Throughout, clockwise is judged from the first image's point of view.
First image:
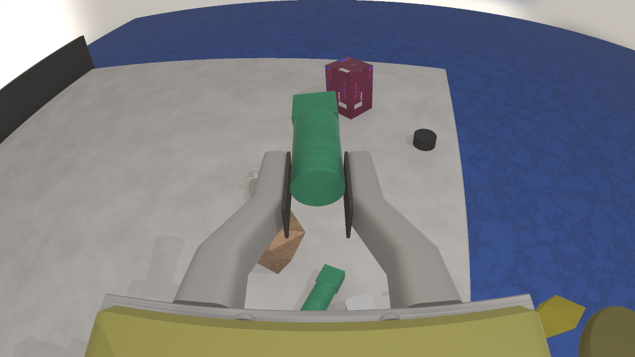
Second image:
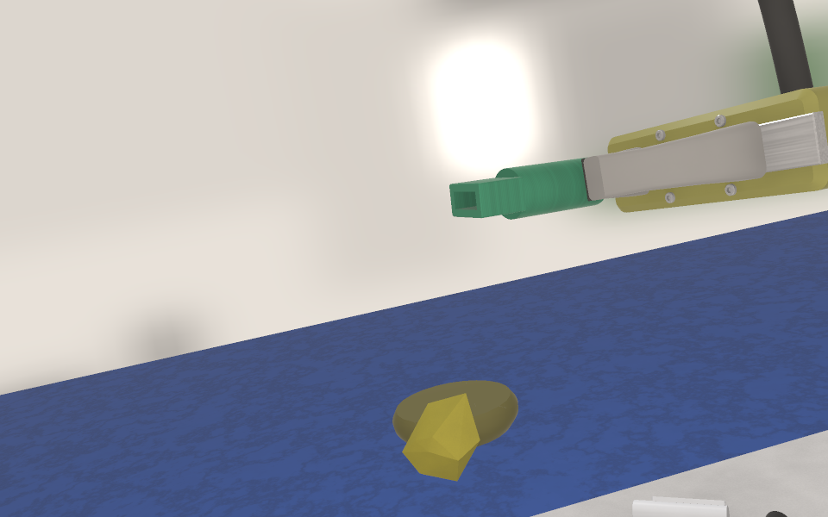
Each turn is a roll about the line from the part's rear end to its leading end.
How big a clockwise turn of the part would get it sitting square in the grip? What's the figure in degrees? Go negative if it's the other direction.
6.0
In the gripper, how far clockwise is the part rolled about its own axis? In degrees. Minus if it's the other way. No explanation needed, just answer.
-6.0
